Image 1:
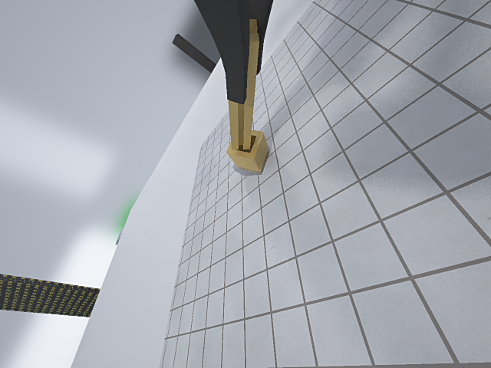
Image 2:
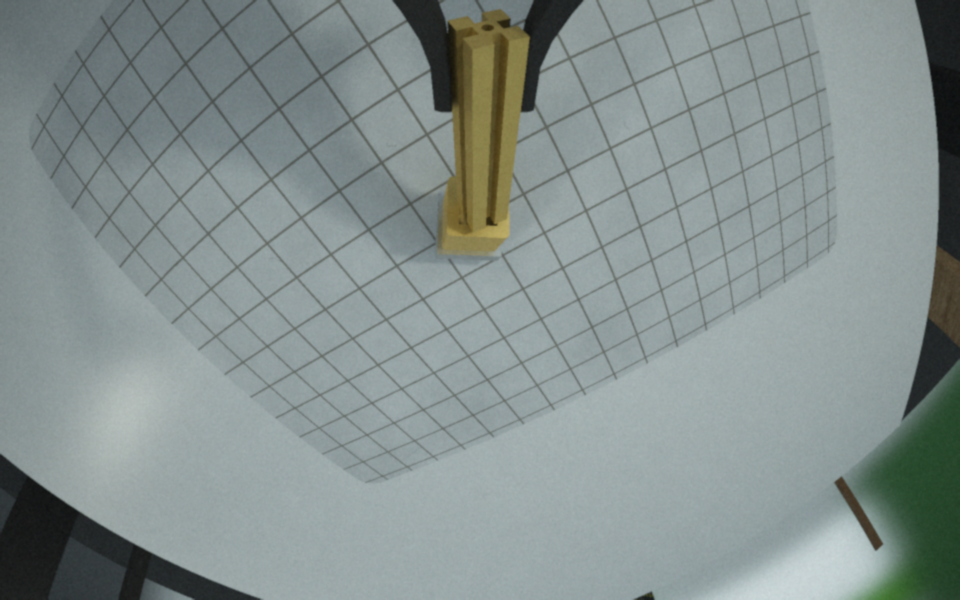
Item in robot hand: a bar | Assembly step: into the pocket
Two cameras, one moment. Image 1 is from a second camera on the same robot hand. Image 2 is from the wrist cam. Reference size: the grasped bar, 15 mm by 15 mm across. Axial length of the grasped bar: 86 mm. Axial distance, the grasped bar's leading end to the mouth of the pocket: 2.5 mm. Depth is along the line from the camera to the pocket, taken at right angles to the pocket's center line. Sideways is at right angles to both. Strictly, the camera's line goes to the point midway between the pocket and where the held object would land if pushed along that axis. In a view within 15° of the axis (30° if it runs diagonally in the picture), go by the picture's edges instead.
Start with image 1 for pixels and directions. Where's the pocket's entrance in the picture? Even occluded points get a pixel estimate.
[244, 142]
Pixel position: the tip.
[240, 141]
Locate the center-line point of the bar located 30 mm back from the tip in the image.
[240, 117]
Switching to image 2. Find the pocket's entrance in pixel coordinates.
[478, 206]
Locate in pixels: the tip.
[482, 211]
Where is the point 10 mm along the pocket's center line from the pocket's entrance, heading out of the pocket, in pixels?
[482, 198]
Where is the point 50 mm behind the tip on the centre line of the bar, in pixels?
[484, 125]
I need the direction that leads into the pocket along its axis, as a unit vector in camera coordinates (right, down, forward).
[-0.16, 0.10, 0.98]
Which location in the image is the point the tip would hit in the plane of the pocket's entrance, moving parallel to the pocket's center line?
[481, 213]
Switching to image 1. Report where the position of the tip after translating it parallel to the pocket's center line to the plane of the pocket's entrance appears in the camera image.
[241, 143]
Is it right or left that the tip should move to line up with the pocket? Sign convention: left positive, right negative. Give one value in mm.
-2.8
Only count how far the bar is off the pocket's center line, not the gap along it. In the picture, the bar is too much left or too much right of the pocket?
Too much left
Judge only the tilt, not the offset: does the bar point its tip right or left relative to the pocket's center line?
Left
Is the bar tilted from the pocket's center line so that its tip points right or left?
Left
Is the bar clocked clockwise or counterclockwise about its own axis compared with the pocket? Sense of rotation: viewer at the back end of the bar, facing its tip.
Counterclockwise
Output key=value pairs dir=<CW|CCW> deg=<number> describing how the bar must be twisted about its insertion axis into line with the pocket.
dir=CW deg=25
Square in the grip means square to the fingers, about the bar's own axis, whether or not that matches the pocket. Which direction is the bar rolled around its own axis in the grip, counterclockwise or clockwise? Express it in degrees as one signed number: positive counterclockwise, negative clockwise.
25
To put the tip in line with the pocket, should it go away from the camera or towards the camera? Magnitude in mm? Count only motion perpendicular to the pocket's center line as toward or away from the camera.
Towards, 1.4 mm
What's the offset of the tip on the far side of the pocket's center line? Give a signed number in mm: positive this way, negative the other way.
1.4
